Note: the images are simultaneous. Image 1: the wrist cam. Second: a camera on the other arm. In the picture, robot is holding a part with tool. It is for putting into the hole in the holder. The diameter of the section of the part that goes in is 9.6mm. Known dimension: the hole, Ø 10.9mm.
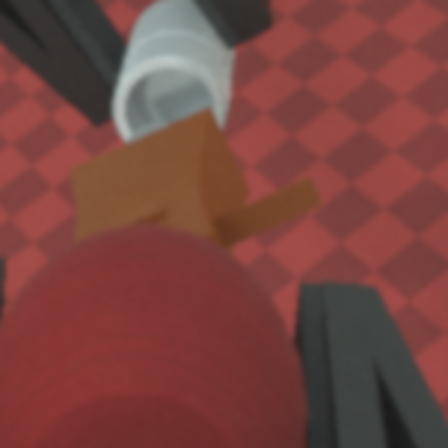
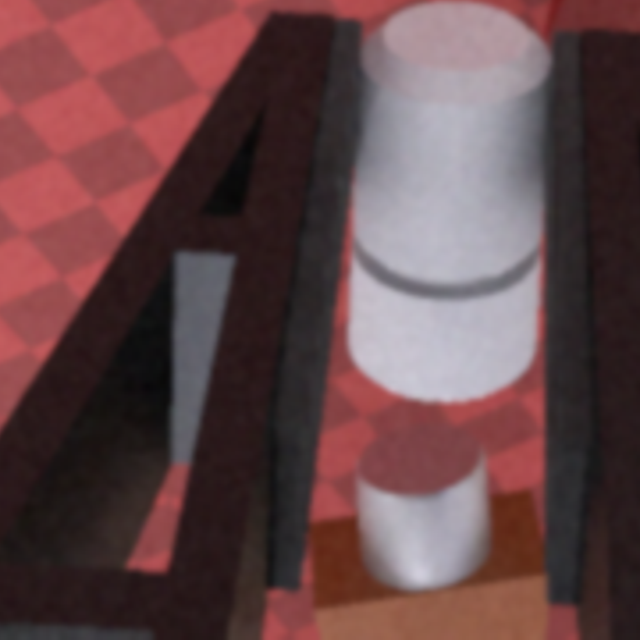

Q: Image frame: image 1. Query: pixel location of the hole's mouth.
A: (170, 111)

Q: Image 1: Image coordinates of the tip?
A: (161, 162)

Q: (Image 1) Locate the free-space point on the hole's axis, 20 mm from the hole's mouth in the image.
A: (156, 182)

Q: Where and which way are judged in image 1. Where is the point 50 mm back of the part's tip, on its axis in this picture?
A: (147, 327)

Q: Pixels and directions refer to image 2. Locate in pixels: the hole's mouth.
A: (442, 344)

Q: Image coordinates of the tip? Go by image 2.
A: (419, 458)

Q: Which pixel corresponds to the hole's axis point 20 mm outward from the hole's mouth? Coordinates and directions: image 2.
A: (430, 589)

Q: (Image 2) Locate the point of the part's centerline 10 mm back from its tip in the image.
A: (430, 586)

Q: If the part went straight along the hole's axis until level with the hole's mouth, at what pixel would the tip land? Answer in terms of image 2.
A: (425, 331)

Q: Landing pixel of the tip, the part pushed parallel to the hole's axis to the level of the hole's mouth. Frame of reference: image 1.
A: (168, 126)

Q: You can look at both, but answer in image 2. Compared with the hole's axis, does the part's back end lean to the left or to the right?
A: right

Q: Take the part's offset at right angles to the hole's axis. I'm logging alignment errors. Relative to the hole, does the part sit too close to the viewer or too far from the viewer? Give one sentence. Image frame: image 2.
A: It sits too far from the viewer.

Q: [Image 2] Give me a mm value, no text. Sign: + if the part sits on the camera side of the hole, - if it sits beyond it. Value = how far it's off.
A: -1

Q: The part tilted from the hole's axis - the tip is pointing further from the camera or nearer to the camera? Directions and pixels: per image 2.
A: further

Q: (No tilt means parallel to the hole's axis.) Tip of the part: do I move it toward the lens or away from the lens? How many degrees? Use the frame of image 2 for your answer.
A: Toward the lens, 5°

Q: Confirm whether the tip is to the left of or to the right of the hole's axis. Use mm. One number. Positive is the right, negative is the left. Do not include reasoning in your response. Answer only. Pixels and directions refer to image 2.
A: -1
